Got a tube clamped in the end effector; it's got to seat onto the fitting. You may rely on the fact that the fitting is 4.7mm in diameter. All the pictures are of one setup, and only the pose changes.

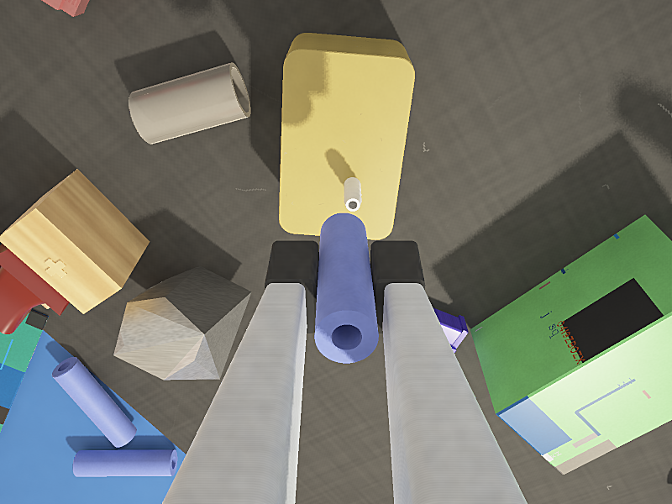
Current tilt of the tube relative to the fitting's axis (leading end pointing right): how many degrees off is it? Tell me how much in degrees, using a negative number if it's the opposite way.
-1
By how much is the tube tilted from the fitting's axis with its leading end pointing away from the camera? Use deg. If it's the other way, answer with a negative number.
4
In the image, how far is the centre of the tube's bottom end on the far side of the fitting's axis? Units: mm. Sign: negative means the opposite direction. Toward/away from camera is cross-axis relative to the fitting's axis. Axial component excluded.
-0.8
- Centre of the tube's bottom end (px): [343, 233]
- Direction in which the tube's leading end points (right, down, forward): [0.00, -0.45, 0.90]

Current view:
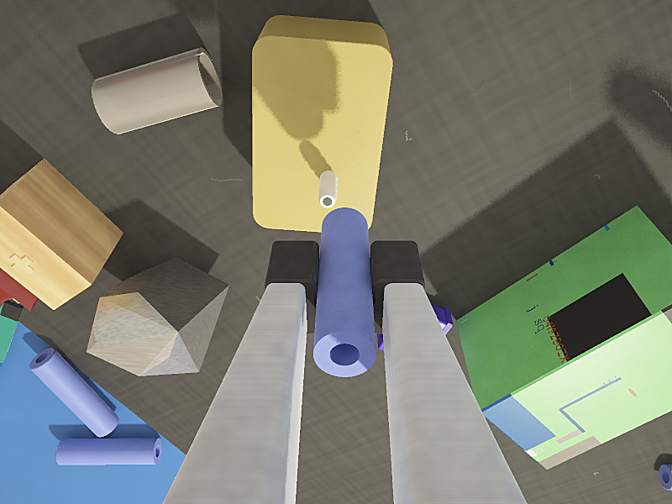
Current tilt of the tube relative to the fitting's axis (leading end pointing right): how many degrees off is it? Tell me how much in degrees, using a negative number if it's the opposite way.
0
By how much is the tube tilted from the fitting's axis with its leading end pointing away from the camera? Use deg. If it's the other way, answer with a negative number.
0
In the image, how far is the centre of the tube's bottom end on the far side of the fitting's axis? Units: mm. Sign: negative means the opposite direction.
0.6
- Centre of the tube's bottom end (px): [344, 226]
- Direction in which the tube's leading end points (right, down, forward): [0.01, -0.56, 0.83]

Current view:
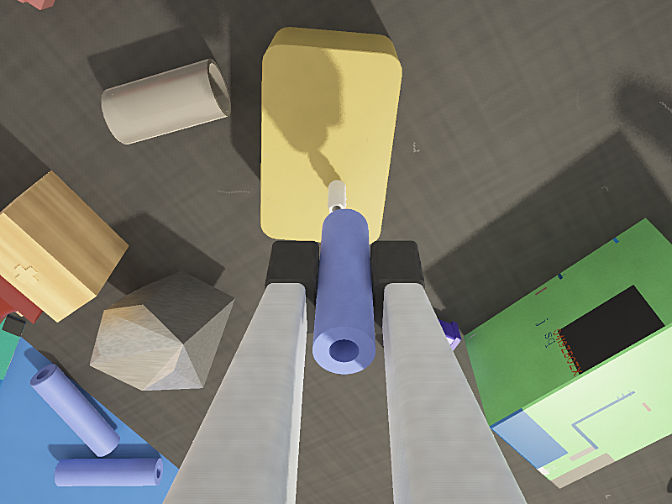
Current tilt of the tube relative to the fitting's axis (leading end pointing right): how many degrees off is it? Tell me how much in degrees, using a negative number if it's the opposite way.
0
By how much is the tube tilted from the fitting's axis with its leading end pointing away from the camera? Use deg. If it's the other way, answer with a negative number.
-1
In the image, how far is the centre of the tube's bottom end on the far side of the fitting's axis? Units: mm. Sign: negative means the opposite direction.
0.3
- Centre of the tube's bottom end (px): [345, 228]
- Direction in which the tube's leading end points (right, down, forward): [0.02, -0.53, 0.85]

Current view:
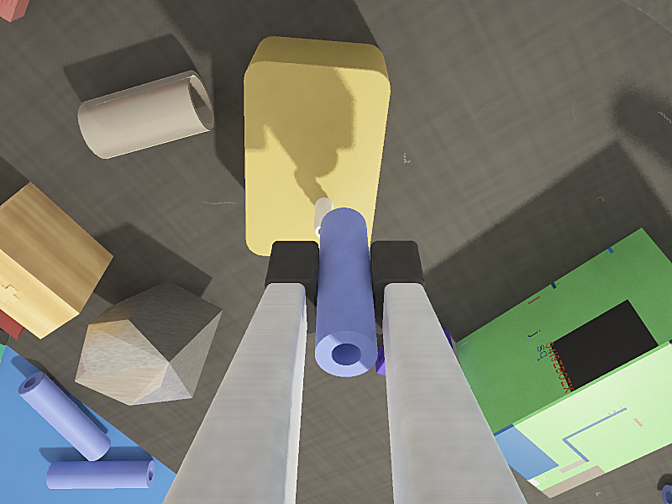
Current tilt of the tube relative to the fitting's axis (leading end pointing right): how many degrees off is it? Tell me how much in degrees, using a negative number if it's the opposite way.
0
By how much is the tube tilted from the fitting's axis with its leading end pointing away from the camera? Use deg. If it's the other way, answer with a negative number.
0
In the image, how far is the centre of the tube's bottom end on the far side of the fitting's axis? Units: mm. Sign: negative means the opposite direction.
-2.8
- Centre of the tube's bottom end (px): [343, 227]
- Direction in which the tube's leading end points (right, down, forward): [0.00, -0.56, 0.83]

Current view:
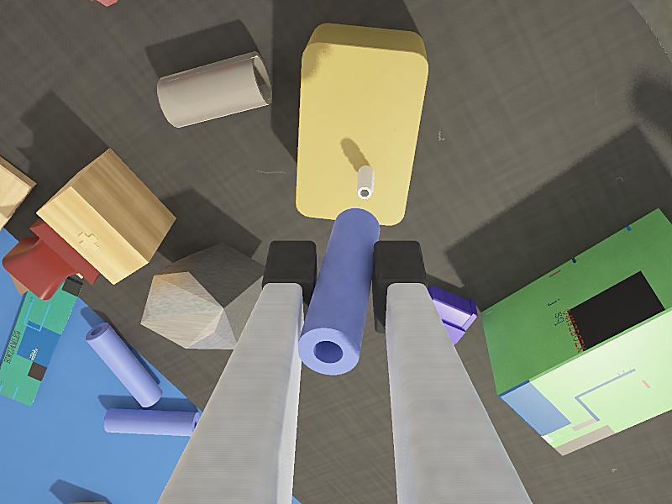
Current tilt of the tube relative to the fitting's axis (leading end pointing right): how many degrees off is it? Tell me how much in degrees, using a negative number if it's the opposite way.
4
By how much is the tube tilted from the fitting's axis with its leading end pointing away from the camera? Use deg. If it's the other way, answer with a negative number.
0
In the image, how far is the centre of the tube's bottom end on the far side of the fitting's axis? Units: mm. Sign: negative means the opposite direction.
-4.0
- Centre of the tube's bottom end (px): [356, 227]
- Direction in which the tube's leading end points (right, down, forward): [0.15, -0.54, 0.83]

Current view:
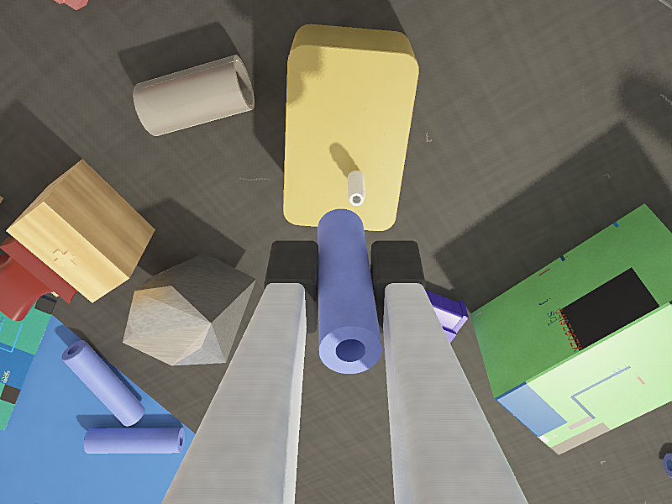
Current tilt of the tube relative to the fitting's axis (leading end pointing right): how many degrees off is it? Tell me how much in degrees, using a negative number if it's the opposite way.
-3
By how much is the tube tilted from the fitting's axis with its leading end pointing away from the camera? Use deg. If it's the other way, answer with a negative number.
2
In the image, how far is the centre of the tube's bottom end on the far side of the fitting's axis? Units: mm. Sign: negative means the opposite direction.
-3.1
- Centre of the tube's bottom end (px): [340, 228]
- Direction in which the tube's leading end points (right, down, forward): [-0.03, -0.53, 0.85]
